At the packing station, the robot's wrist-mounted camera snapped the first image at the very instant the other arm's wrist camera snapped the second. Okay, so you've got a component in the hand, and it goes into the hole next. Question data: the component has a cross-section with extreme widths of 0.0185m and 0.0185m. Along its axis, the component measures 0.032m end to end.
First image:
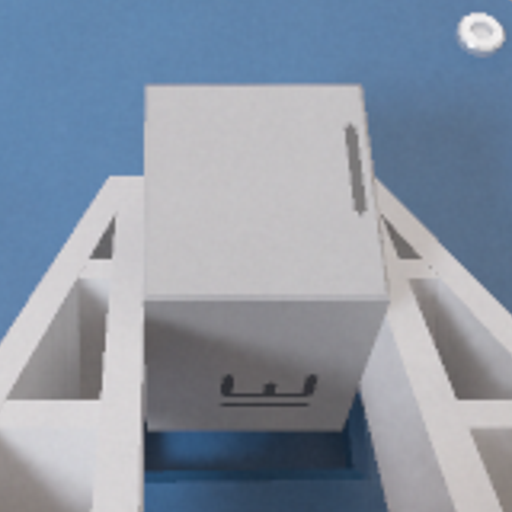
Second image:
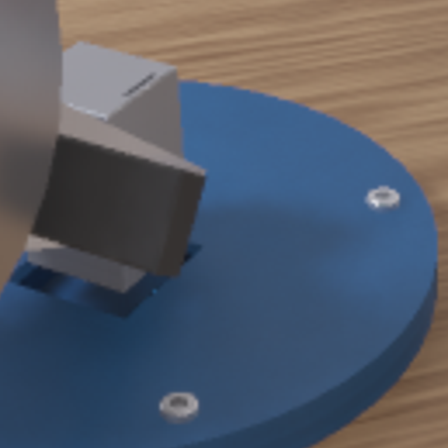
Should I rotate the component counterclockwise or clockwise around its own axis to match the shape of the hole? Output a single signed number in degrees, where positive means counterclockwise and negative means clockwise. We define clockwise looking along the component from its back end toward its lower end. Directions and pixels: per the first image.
1

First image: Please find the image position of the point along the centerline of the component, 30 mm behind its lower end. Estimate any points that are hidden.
(258, 195)

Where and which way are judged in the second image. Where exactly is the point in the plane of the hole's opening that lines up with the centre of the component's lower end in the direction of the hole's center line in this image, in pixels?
(110, 258)

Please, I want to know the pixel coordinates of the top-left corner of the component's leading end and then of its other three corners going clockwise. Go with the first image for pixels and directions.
(148, 245), (322, 245), (341, 431), (146, 431)

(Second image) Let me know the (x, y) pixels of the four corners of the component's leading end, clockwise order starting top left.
(28, 263), (96, 210), (188, 238), (124, 294)

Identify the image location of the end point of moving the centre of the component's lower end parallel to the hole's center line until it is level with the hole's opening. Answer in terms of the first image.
(238, 339)

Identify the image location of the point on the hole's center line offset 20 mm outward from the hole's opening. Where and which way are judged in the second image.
(94, 157)

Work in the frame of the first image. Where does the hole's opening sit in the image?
(239, 353)

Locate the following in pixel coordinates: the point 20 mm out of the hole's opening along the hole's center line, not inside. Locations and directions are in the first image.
(250, 272)

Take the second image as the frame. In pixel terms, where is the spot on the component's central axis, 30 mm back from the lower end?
(94, 88)

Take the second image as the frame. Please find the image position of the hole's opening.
(105, 262)

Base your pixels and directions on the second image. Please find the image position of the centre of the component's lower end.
(109, 250)

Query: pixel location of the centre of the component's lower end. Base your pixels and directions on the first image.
(239, 333)

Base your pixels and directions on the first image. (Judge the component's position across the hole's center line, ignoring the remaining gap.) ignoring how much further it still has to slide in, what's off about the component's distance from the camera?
it's too far
